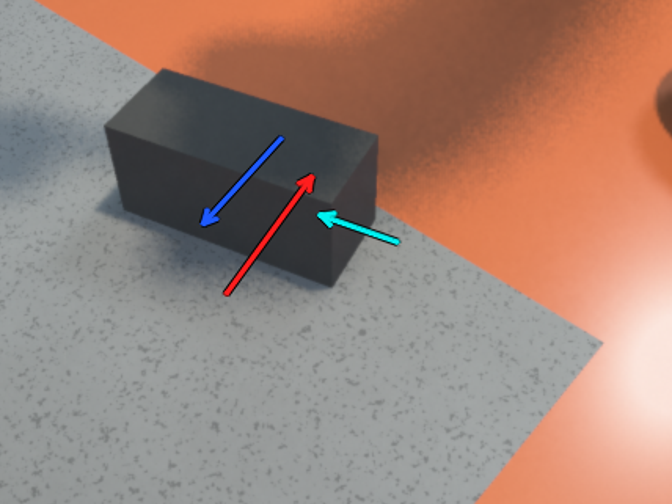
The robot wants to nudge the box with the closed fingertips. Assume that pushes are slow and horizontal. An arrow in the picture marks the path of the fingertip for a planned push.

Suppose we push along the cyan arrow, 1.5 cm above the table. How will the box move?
It slides along with almost no turn.
